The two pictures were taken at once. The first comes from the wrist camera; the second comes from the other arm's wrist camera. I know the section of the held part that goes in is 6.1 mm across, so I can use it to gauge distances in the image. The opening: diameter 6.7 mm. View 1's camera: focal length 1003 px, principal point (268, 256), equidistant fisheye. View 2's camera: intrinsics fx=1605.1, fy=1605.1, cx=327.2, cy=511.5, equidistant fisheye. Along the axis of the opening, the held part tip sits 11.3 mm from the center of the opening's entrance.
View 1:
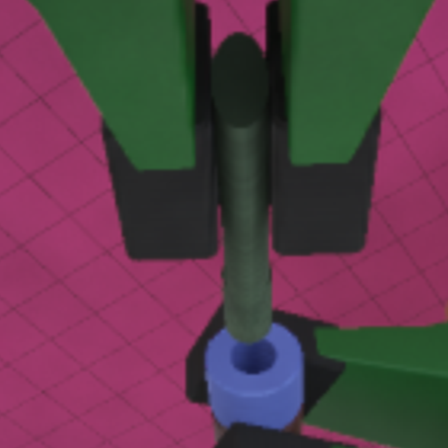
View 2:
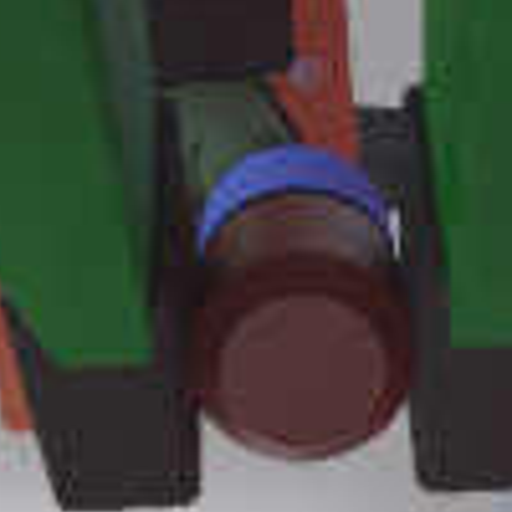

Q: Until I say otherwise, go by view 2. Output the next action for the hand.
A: Swing the held part's tail end 9° to the right, pivoting on its leading end. Move the held part 3.6 mm to the right and 0.6 mm nearer to the camera. Then push it straight in.
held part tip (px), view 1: (248, 324)
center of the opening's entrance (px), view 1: (253, 355)
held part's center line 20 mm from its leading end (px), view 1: (245, 234)
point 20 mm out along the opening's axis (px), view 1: (247, 257)
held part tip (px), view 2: (248, 195)
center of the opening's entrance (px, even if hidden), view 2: (295, 234)
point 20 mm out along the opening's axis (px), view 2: (291, 158)
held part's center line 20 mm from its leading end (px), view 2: (214, 130)
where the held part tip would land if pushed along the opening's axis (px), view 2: (246, 242)
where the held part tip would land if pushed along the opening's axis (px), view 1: (252, 376)
